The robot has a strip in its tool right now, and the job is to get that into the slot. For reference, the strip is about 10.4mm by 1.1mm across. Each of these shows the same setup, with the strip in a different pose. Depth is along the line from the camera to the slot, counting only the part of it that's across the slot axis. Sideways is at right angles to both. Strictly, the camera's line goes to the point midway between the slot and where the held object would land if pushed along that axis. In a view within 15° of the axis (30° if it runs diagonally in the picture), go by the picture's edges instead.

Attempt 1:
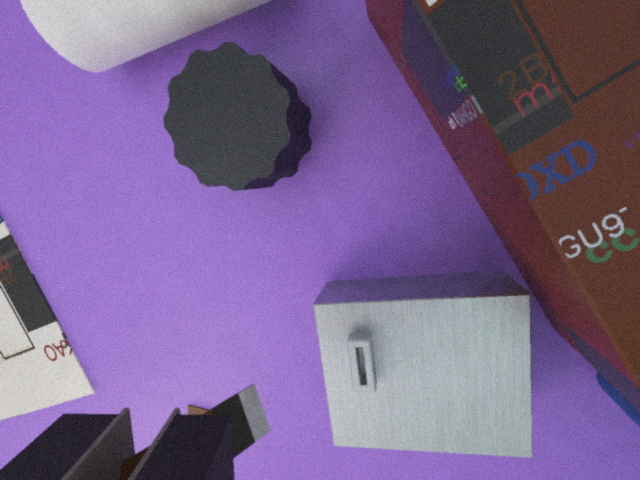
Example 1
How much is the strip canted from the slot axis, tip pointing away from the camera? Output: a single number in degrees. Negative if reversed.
-15

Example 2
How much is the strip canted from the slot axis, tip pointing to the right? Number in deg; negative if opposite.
29

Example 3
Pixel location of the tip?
(261, 407)

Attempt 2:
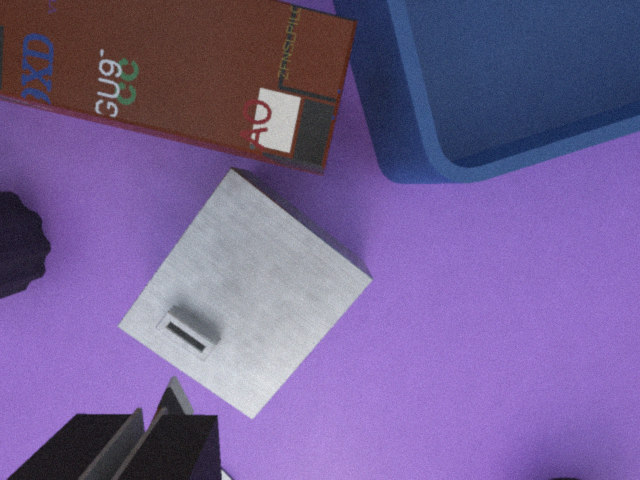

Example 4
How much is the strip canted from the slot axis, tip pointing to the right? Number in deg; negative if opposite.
-9

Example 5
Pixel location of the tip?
(182, 394)

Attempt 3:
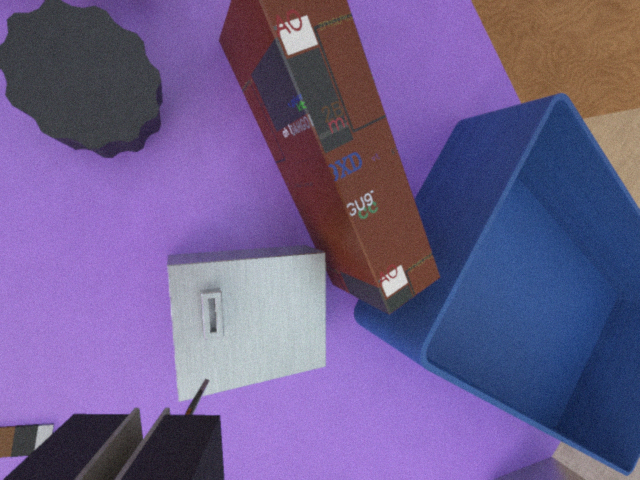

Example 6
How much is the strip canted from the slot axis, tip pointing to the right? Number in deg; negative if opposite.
25

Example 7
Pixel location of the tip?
(199, 397)

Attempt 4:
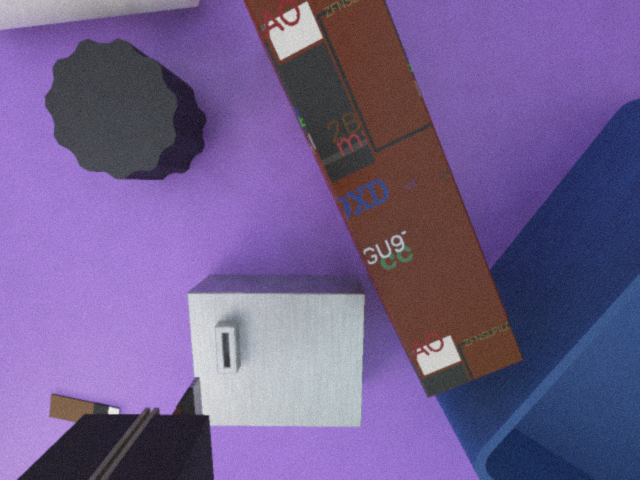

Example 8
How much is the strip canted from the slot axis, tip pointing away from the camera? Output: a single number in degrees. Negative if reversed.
0

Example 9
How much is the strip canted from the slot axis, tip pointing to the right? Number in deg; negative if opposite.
0

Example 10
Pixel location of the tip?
(199, 397)

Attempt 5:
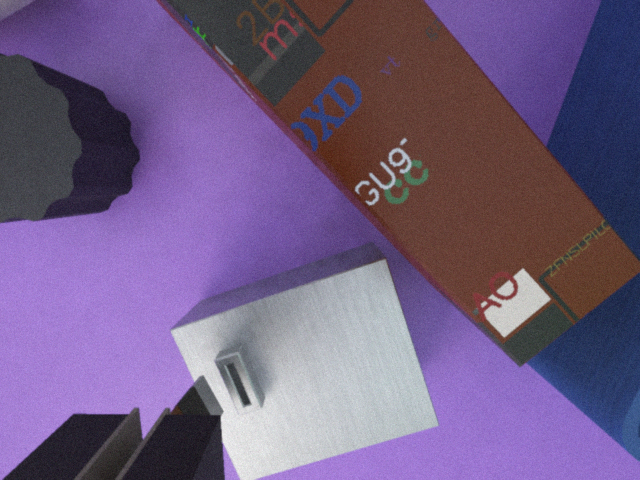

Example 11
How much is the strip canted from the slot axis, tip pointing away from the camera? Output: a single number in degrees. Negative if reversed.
-6

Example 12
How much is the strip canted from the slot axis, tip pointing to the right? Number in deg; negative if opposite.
6

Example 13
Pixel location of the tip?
(211, 393)

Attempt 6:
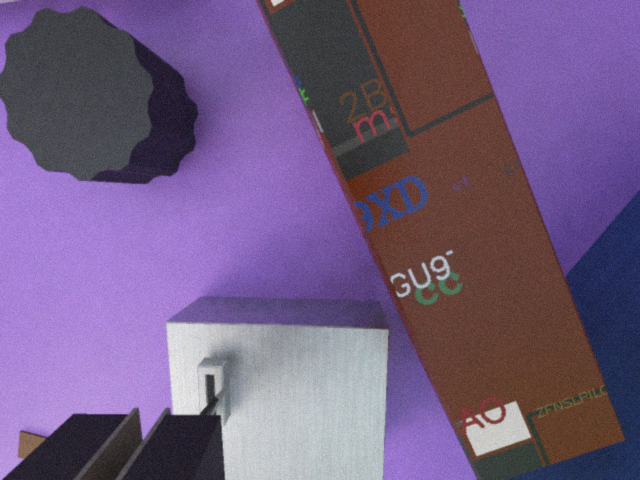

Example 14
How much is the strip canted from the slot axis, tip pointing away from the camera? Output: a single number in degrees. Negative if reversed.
0

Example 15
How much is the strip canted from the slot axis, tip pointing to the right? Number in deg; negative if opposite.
8

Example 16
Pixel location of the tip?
(215, 406)

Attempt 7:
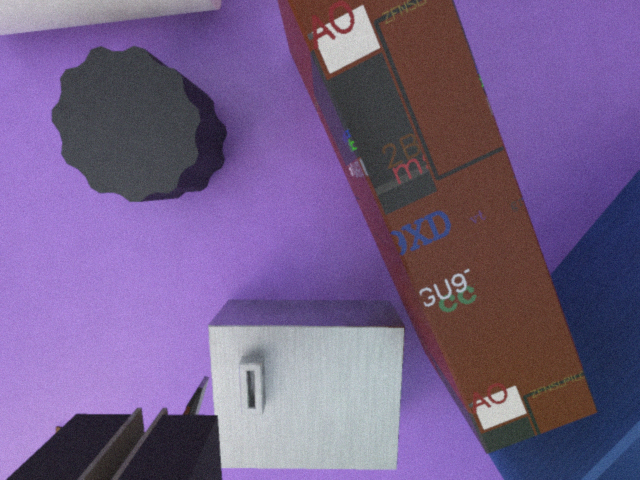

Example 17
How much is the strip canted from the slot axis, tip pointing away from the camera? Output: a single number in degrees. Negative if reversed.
-2

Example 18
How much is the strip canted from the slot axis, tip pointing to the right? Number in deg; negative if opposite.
0

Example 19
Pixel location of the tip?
(201, 394)
